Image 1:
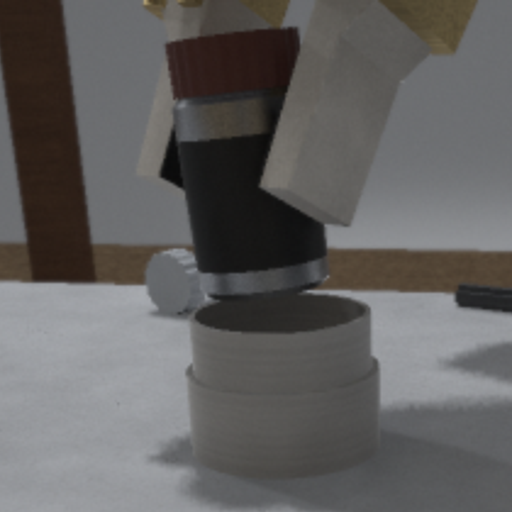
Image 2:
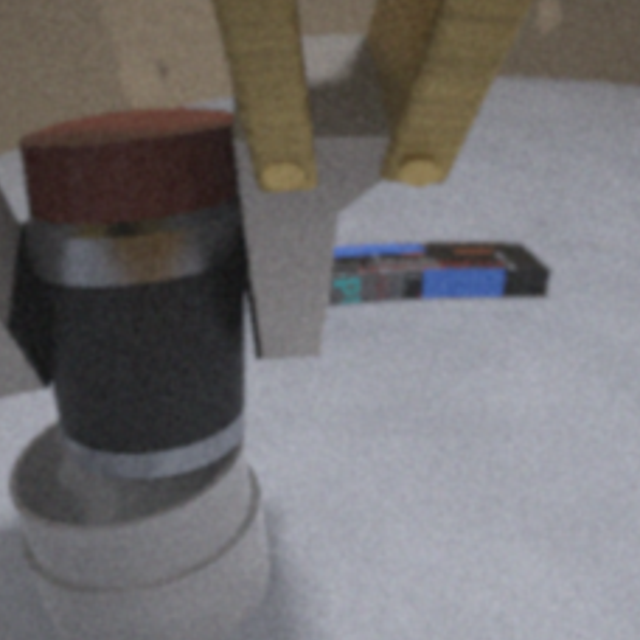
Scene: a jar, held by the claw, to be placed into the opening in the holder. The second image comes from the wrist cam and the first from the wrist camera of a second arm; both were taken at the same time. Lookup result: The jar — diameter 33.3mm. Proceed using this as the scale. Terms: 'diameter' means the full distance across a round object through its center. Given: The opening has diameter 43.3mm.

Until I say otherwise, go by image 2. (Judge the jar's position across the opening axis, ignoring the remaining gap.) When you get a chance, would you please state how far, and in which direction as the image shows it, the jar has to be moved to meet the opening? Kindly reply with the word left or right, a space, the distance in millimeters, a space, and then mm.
left 6 mm
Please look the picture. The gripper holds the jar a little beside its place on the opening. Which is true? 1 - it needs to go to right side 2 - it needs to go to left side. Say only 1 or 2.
2
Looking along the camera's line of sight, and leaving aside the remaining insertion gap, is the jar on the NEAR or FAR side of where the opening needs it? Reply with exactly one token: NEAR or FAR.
NEAR
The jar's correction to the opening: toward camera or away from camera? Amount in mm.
Away from camera, 4 mm.
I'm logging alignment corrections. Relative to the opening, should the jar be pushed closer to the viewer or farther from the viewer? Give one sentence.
It should be pushed farther from the viewer.
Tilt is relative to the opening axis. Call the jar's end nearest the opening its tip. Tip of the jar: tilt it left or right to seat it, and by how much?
Right by 5°
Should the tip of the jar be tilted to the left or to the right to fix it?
The tip should be tilted to the right.
